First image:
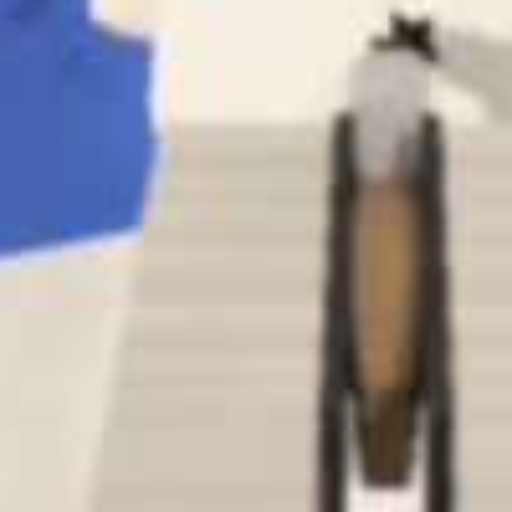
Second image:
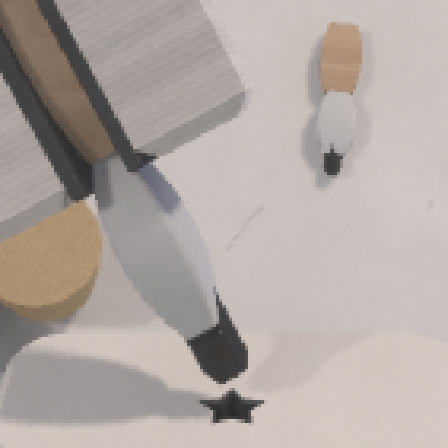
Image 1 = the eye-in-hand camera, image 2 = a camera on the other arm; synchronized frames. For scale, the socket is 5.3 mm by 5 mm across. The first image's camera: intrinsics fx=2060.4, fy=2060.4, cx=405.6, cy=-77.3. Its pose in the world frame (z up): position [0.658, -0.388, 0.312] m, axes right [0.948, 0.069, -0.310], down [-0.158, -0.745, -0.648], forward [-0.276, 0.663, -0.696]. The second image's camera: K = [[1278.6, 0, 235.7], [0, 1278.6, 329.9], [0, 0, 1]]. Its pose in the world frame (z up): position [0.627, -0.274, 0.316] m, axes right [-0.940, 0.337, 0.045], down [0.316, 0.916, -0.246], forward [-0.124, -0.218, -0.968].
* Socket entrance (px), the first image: (409, 44)
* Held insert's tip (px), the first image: (387, 49)
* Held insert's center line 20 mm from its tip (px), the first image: (387, 202)
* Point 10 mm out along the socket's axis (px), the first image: (343, 61)
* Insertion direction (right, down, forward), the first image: [0.46, -0.07, 0.88]
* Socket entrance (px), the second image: (232, 407)
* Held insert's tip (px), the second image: (232, 377)
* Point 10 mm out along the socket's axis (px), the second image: (231, 314)
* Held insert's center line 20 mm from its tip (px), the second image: (126, 182)
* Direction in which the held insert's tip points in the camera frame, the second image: [0.47, 0.87, 0.16]
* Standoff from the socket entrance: 3 mm
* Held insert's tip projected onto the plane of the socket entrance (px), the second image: (232, 407)
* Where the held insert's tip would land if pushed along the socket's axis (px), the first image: (409, 44)
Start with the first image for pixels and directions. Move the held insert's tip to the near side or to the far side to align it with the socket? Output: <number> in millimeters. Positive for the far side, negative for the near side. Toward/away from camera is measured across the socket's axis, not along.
0
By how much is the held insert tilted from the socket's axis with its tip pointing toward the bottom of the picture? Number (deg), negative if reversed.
-28.0
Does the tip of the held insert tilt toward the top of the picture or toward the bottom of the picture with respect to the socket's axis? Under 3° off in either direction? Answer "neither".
Up
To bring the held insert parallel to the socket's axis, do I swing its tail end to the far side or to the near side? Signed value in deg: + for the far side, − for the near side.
+21.1
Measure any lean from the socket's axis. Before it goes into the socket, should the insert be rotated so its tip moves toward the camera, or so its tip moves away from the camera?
It should be rotated so its tip moves toward the camera.
